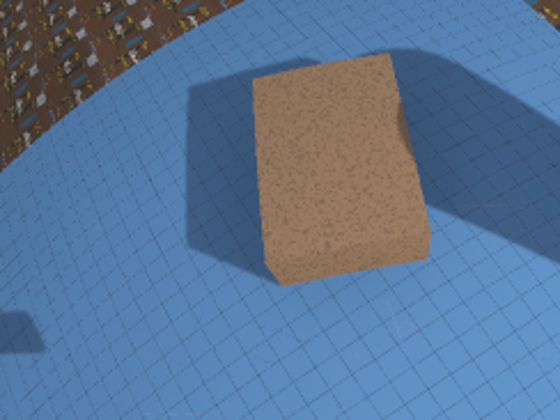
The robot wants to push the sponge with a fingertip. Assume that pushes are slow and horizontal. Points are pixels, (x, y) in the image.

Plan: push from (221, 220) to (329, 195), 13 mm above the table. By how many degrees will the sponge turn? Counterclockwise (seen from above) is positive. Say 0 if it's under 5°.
21
